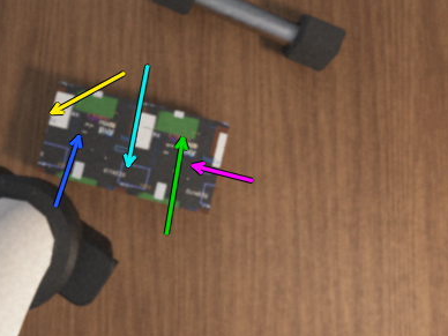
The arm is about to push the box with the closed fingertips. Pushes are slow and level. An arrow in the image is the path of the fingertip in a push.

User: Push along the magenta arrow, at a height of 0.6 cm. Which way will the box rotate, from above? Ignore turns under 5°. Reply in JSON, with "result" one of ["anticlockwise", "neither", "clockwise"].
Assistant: {"result": "neither"}
